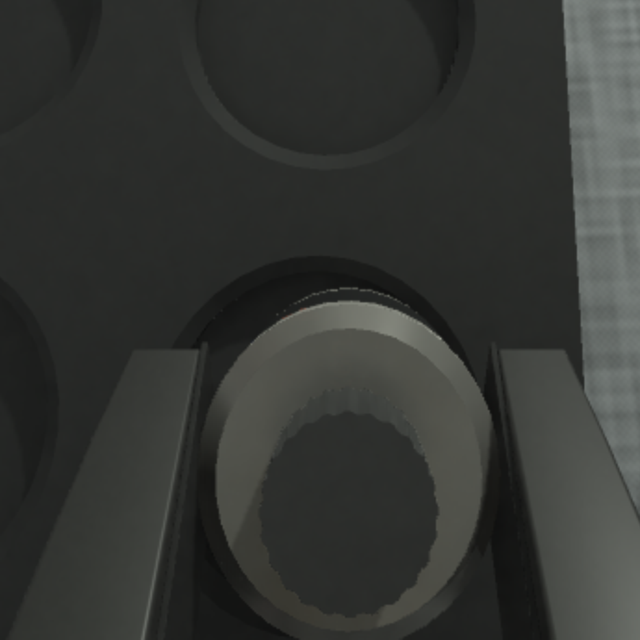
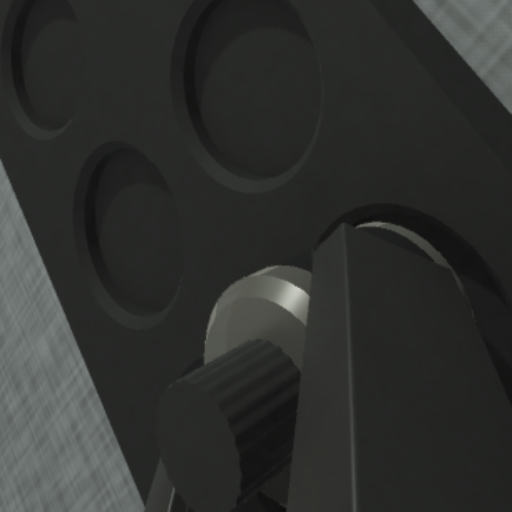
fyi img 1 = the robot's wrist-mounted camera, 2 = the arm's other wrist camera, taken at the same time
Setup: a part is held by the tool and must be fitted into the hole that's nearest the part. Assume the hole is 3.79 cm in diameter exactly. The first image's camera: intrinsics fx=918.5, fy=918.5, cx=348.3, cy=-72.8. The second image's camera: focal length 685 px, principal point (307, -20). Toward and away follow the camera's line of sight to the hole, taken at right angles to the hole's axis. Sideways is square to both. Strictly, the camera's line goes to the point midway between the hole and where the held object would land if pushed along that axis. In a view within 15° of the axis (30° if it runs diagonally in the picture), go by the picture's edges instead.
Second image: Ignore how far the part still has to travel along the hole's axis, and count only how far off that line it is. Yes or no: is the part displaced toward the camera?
Yes
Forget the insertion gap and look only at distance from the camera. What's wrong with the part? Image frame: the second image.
Too close to the camera.
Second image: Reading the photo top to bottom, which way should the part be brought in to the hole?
Toward the bottom
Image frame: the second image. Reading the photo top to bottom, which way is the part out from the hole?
Toward the top
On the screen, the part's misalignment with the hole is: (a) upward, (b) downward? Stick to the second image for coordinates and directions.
(a) upward
